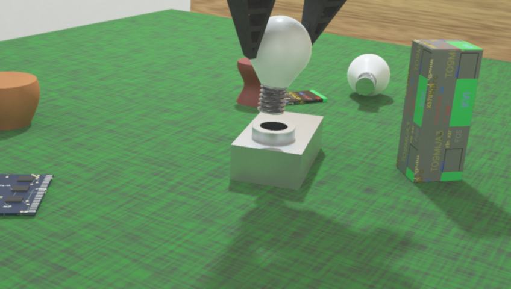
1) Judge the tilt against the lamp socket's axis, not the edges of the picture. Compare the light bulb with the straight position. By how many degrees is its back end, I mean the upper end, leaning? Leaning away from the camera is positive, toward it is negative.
+5°
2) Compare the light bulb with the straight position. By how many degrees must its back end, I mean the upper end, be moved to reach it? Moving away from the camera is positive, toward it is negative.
-5°
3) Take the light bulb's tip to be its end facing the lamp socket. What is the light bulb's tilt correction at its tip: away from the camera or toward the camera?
The tip needs 5° away from the camera.
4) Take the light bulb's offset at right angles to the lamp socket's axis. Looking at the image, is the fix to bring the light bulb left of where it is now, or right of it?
The fix is to bring it right.
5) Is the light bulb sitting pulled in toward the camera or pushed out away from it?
Pulled in toward the camera, 12.5 mm.
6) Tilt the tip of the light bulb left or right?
Right
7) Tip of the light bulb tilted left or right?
Left
